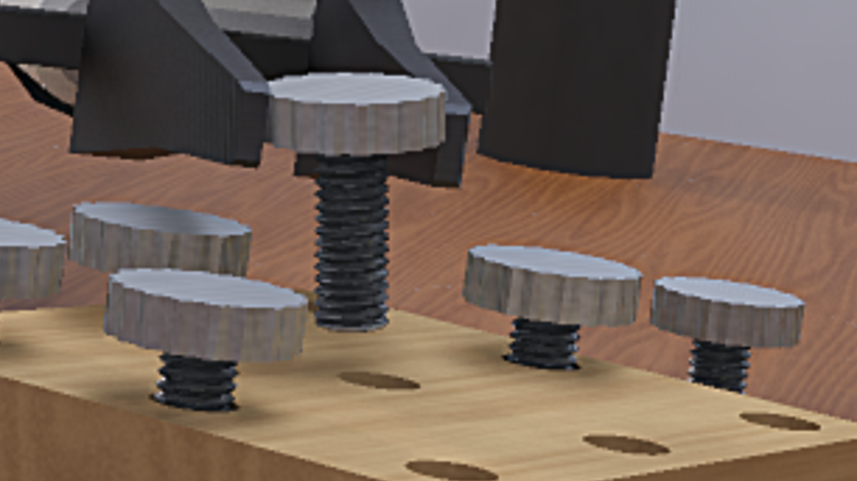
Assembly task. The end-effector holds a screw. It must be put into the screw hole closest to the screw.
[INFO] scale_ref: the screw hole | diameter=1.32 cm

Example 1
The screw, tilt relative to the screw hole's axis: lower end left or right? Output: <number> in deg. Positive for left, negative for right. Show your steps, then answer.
Lower end at (351, 324)
30 mm back along its center line: (352, 136)
If it were straight, that would be at (377, 136)
The difference has a component of 24.3 px left
At about 6.46 px/mm, that's 24.3 / 6.46 = 3.8 mm
Its upper end leans asin(3.8 / 30) = 7° that way, so its lower end points right
Answer: -7

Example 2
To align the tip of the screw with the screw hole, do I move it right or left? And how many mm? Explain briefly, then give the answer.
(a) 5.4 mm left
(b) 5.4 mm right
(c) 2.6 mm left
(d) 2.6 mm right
Lower end at (351, 324), screw hole at (378, 380)
Gap along the axis ≈ 6.6 mm
Pushed straight in, it lands at (345, 366)
Its miss has a component of 34.7 px left
Scale that way ≈ 6.45 px/mm
Offset = 34.7 / 6.45 = 5.4 mm
Answer: b

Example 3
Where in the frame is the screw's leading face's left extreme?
(314, 324)

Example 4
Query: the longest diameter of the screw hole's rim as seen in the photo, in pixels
85

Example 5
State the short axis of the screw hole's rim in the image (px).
15

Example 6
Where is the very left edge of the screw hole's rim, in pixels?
(336, 375)

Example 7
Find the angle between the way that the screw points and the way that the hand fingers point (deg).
92

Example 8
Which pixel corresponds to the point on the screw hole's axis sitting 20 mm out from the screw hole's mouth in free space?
(396, 253)

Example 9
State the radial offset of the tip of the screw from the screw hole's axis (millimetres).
10.8
